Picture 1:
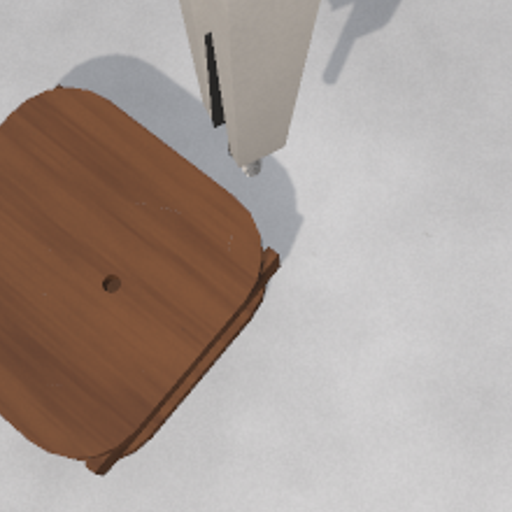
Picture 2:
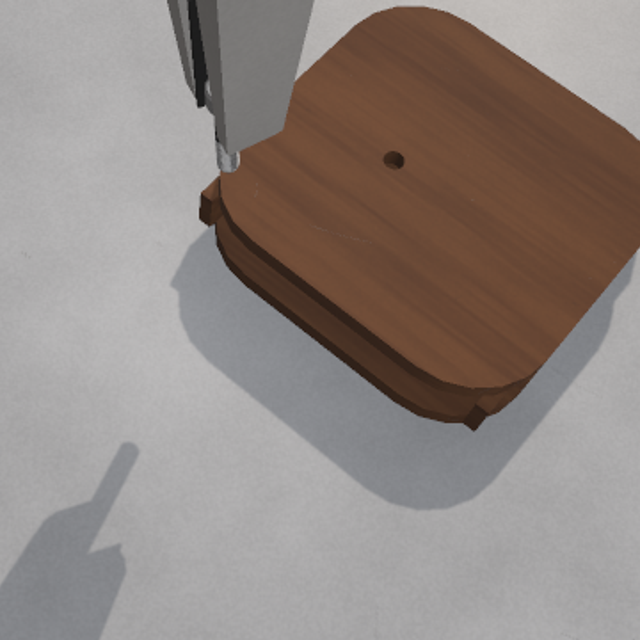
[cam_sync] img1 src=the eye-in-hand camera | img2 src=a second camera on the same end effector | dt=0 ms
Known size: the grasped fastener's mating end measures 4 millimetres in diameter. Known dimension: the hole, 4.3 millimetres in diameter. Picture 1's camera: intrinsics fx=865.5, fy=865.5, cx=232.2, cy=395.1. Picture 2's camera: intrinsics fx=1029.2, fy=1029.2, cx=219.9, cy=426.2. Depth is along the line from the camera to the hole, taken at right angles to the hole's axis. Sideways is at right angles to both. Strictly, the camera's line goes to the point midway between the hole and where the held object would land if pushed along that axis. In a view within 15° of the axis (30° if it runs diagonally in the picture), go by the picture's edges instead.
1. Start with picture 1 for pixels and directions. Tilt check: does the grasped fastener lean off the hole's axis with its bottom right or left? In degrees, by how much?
Unclear from this view: somewhere between 29° left and 3° right. I'd look again from closer, or from another side.

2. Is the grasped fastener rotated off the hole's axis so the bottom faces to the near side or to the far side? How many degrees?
Unclear from this view: somewhere between 26° to the near side and 6° to the far side. I'd look again from closer, or from another side.

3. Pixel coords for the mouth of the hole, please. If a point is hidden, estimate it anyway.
(111, 283)

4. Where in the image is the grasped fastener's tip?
(251, 168)

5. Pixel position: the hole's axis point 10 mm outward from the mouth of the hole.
(99, 270)

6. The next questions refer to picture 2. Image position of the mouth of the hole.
(394, 160)

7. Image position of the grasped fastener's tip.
(228, 163)

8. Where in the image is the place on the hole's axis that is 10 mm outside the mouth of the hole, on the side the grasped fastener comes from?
(405, 127)

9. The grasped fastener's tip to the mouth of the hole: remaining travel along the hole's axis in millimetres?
20.3 mm

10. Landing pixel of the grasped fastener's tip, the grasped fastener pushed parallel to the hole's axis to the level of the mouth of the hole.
(220, 228)

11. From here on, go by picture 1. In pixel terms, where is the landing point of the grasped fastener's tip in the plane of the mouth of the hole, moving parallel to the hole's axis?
(260, 204)
